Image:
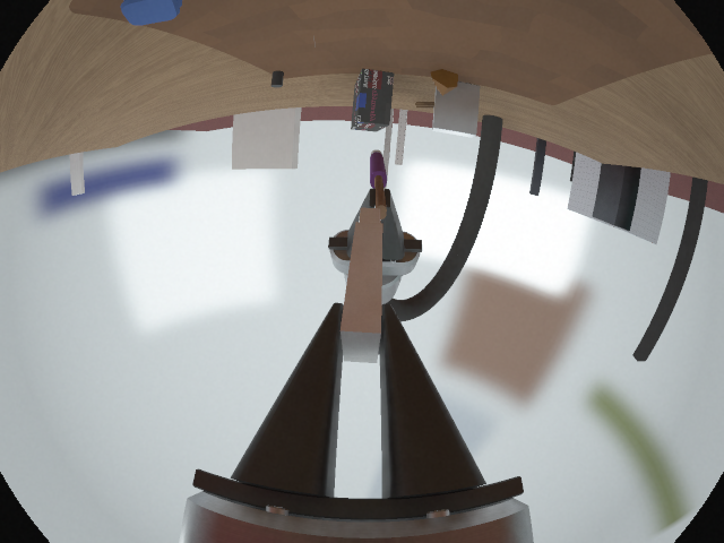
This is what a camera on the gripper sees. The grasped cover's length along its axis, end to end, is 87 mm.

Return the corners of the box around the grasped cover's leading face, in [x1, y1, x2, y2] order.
[360, 207, 380, 229]

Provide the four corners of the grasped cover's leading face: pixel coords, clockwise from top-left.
(360,207), (380,208), (379,229), (360,228)

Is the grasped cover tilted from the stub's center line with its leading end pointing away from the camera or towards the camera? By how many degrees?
5° towards

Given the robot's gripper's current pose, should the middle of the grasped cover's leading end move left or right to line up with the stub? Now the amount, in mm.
7.0 mm right

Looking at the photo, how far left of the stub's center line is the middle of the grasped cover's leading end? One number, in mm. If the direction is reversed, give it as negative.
7.0

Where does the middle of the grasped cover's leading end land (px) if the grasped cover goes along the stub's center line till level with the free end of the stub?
(370,212)

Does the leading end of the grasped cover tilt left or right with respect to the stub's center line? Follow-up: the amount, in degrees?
2° right

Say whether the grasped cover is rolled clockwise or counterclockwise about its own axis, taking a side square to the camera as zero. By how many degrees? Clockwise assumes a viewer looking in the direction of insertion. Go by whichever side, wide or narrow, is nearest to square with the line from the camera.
2° counterclockwise

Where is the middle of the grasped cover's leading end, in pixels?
(370,218)

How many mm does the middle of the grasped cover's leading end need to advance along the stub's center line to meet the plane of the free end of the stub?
8.8 mm

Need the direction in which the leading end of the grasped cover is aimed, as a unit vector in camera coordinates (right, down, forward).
[0.07, -0.70, 0.71]

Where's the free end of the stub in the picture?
(381,212)

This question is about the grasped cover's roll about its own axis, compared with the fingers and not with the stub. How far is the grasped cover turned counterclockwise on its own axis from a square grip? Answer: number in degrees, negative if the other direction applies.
0

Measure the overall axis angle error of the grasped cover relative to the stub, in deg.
6
